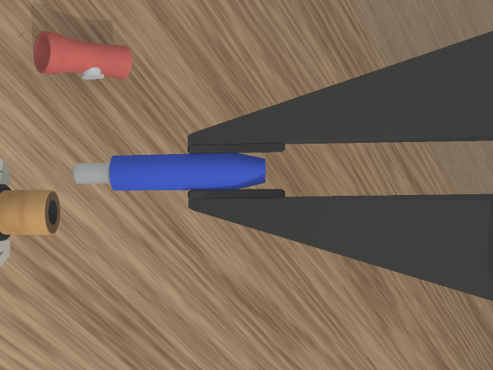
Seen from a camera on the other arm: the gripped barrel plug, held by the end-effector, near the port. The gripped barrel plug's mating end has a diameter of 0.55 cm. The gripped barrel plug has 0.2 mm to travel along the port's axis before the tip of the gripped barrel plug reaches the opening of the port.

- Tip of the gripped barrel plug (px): [74, 173]
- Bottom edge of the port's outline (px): [52, 225]
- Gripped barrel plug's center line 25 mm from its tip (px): [166, 172]
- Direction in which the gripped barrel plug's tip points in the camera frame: [-0.98, 0.00, 0.20]
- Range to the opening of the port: 12.1 cm
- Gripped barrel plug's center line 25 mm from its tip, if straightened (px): [166, 172]
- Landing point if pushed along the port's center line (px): [74, 173]

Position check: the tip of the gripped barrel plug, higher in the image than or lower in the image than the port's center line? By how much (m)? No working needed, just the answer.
0.010 m higher

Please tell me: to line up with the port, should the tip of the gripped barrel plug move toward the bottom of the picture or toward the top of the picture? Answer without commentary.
Down

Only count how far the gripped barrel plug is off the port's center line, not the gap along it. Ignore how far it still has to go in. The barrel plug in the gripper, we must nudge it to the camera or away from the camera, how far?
To the camera, 16 mm.

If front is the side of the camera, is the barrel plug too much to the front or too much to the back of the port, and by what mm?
Too much to the back, 16 mm.
